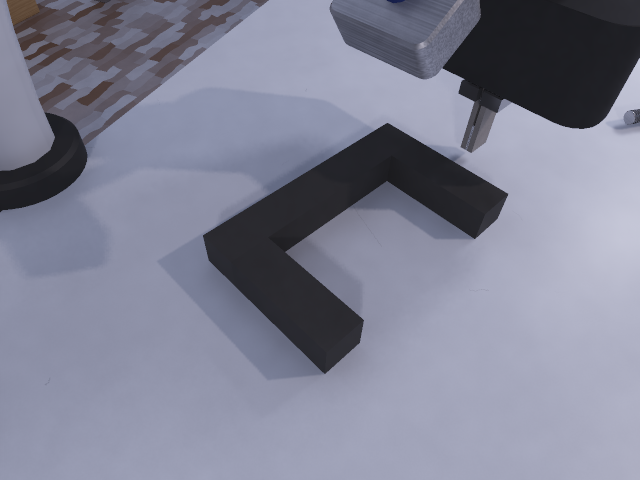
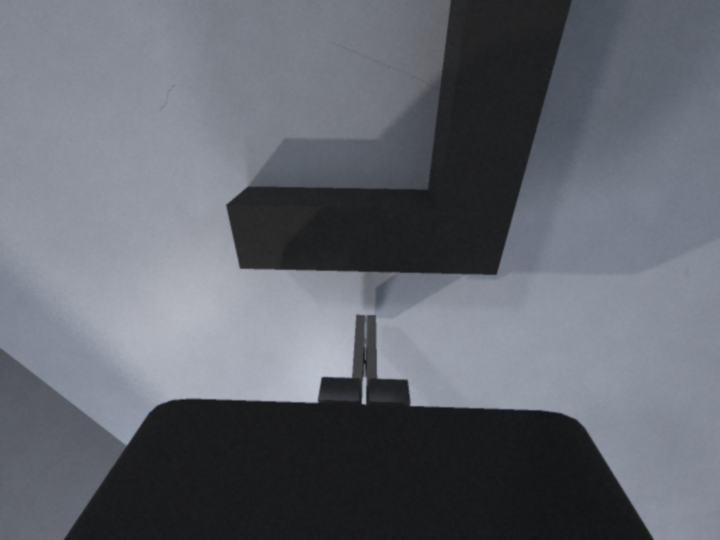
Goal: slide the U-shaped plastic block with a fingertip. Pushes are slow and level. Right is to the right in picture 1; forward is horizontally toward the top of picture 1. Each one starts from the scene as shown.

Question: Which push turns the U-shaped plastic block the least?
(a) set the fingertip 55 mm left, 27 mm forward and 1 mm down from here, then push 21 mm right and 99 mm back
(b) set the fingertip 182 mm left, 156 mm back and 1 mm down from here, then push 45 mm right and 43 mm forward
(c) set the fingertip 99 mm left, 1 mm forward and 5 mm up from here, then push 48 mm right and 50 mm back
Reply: (b)

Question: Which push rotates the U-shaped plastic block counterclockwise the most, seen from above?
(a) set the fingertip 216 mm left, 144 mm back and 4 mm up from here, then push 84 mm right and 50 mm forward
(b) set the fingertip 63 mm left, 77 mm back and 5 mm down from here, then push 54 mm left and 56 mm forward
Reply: (b)

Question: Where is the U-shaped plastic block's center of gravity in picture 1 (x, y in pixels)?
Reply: (346, 215)

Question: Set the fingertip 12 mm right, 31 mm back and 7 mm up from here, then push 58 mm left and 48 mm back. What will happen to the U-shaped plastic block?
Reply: It slides, and turns clockwise by about 10° (seen from above).

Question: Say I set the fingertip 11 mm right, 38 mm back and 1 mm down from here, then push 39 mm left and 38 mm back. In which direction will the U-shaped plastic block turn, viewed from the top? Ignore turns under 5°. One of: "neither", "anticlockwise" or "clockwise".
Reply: clockwise

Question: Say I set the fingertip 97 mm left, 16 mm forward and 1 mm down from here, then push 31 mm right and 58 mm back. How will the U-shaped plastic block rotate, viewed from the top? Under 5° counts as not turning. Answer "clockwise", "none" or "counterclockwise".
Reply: clockwise

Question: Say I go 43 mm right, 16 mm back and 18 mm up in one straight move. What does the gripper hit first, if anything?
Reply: Nothing
